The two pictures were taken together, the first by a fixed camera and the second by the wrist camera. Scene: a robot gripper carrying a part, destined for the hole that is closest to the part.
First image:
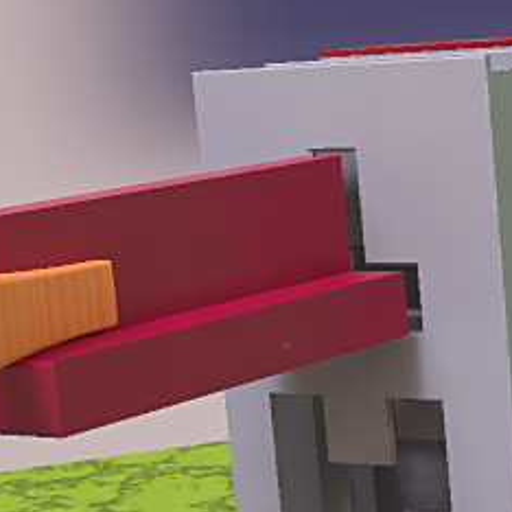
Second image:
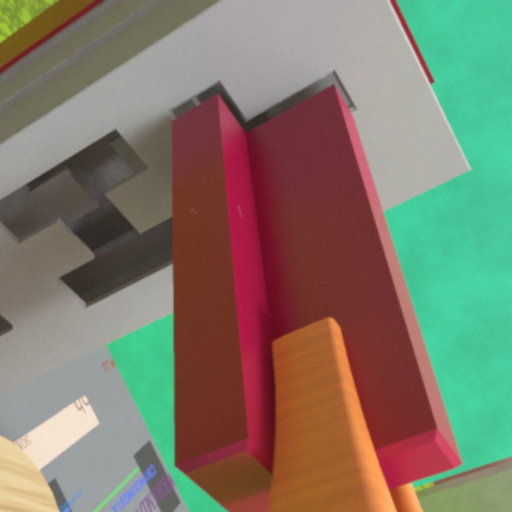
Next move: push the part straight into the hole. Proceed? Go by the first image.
Yes. It's lined up and straight, so guide it straight in.
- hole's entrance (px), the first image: [339, 242]
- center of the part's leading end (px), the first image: [331, 244]
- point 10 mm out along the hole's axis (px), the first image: [311, 248]
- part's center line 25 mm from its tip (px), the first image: [259, 261]
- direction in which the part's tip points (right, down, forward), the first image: [0.53, -0.18, 0.83]
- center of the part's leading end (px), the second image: [274, 135]
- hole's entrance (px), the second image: [274, 130]
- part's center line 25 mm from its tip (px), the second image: [284, 192]
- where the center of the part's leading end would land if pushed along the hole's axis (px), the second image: [273, 130]
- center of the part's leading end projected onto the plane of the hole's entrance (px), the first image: [339, 242]
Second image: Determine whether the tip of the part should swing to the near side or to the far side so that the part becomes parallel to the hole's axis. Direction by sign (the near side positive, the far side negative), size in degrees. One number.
0
